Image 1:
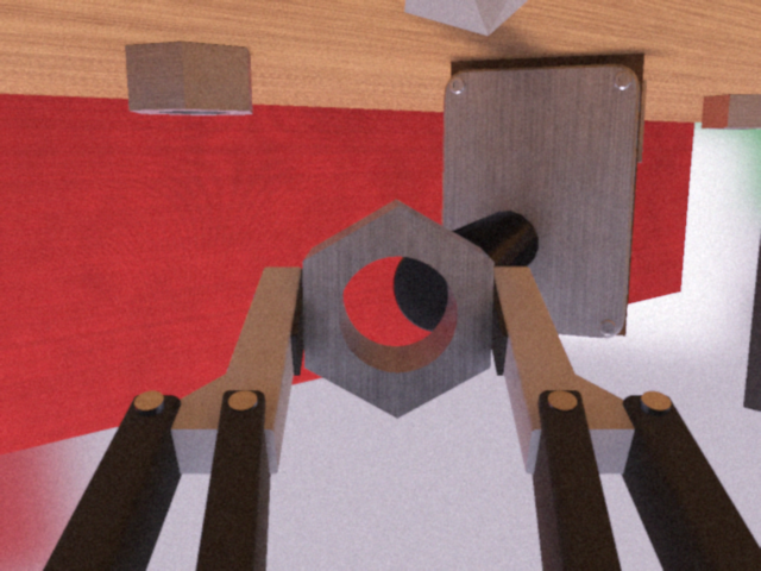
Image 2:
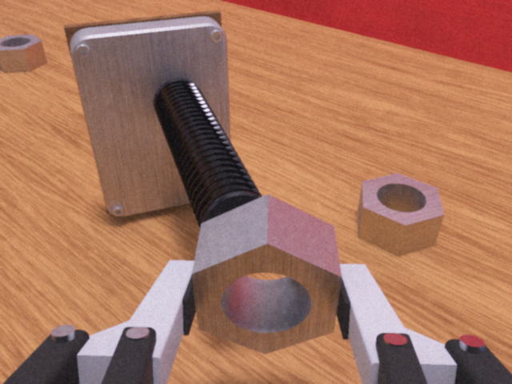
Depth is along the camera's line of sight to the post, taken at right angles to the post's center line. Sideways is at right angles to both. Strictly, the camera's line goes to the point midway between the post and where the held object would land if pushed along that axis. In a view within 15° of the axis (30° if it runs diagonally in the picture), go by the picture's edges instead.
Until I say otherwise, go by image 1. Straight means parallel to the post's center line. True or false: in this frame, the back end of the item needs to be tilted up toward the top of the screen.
True
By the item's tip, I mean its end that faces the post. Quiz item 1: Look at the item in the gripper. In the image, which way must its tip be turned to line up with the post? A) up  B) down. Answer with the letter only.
B
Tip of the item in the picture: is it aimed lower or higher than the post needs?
higher
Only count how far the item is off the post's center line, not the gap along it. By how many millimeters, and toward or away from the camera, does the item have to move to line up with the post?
3.8 mm toward the camera.
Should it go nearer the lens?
Yes
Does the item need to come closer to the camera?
Yes.
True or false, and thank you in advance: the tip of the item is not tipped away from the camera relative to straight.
False
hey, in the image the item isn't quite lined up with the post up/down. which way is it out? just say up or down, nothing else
up
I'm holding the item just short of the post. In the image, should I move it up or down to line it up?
down
